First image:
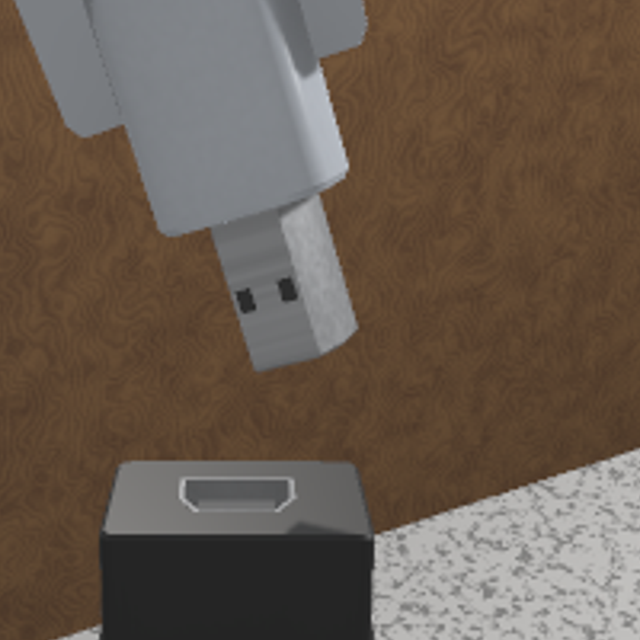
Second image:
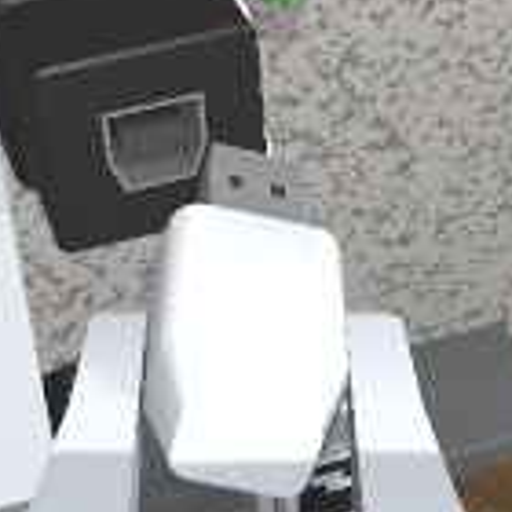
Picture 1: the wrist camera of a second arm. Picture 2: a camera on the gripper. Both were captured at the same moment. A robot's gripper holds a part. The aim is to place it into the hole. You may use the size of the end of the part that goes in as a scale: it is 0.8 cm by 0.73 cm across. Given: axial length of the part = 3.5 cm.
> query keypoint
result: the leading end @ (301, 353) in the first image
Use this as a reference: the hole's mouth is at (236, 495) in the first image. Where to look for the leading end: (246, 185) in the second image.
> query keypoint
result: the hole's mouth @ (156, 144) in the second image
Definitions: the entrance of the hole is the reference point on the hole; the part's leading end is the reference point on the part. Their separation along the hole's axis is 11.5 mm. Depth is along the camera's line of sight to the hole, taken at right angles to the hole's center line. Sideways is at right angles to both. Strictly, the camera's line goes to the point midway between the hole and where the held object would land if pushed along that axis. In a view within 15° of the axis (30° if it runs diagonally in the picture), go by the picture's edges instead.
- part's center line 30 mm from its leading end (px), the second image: (245, 405)
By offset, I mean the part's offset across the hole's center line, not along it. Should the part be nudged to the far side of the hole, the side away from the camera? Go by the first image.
No
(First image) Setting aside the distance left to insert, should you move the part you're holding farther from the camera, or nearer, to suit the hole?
Nearer
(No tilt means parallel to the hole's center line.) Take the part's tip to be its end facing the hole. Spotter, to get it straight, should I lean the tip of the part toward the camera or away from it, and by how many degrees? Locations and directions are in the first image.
Away from the camera, 2.4°
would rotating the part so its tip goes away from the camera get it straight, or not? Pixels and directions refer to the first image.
yes
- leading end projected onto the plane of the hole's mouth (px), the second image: (208, 119)
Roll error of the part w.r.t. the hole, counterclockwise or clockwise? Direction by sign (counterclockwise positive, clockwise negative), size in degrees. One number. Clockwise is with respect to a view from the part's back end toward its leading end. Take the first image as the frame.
-18.8
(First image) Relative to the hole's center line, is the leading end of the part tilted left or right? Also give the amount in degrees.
right, 17.7°
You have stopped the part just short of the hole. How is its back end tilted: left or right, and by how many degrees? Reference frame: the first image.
Left, 17.7°
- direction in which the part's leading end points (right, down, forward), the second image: [0.01, -0.52, 0.86]
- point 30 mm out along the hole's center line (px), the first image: (237, 113)
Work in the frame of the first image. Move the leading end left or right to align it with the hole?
left
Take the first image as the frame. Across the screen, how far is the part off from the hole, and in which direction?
5.1 mm to the right
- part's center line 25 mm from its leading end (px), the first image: (205, 37)
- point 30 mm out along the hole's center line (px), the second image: (256, 337)
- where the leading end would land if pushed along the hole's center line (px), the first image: (299, 490)
